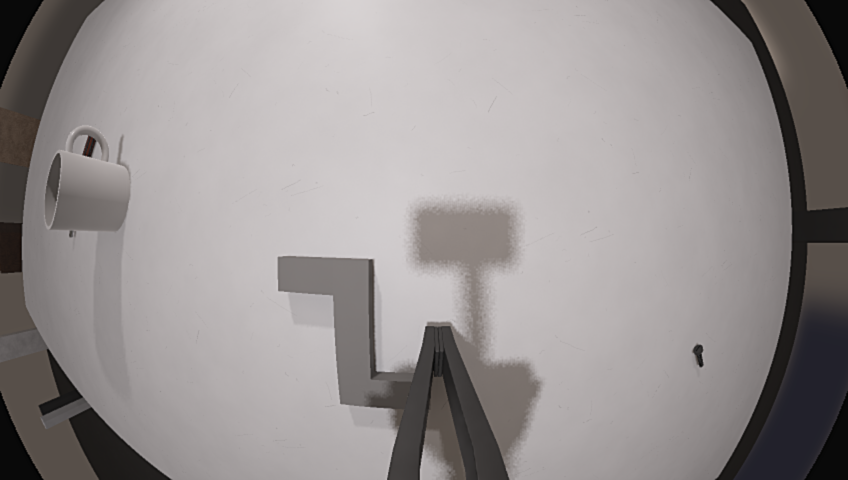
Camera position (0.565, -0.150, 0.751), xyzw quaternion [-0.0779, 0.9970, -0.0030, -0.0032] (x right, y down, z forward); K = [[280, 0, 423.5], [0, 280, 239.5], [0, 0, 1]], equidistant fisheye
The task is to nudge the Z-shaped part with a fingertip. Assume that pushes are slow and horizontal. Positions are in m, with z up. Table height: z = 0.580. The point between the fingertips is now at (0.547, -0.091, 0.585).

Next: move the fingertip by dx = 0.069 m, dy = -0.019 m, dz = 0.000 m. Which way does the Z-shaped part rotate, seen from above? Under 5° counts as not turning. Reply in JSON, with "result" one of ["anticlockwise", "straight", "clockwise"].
{"result": "anticlockwise"}

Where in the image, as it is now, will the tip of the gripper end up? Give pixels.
(331, 290)

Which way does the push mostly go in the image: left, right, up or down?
left

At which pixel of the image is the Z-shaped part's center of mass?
(354, 336)
